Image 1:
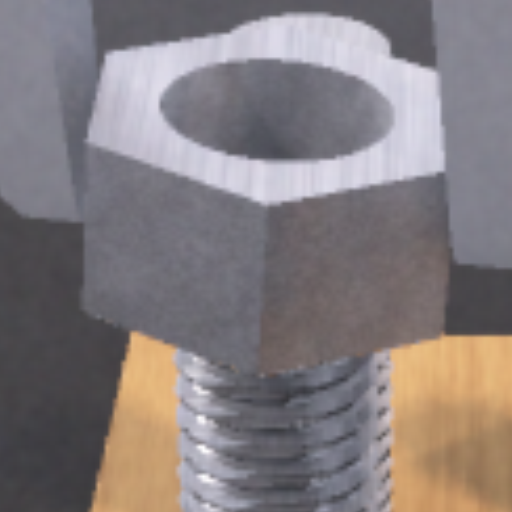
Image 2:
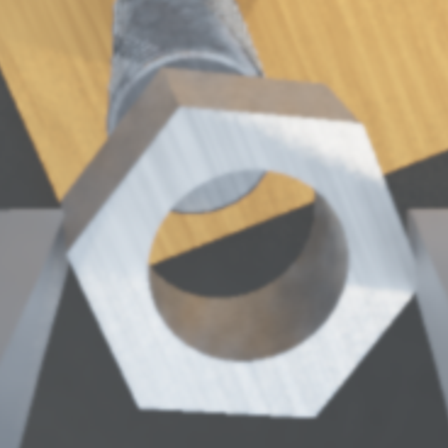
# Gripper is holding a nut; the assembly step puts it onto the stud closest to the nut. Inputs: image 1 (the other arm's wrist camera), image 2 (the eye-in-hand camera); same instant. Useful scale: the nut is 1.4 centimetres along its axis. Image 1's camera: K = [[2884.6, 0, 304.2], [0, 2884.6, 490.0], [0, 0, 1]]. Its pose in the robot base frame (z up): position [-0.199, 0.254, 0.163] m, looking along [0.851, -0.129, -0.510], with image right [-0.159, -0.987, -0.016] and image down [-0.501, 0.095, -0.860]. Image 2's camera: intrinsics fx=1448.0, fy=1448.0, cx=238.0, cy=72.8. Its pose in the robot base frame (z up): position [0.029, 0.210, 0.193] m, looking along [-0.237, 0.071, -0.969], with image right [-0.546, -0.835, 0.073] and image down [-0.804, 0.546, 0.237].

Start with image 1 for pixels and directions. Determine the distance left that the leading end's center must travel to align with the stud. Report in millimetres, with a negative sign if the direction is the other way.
-0.5

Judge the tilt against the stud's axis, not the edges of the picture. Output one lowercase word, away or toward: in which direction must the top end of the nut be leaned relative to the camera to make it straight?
away

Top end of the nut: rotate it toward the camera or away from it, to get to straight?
Away

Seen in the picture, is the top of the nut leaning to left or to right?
right

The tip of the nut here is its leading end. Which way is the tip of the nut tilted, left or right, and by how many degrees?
Left, 4 degrees

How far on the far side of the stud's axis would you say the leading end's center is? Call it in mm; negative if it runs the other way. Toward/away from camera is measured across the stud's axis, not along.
-7.2

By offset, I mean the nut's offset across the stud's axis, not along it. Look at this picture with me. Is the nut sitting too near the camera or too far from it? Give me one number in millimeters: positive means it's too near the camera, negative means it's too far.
+7.2 mm
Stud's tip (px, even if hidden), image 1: (273, 257)
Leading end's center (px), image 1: (267, 278)
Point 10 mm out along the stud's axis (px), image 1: (270, 135)
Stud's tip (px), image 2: (194, 135)
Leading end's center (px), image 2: (224, 212)
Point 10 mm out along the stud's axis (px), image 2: (199, 168)
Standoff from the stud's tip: 1.9 mm
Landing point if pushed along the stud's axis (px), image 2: (223, 205)
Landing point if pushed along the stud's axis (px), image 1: (267, 300)
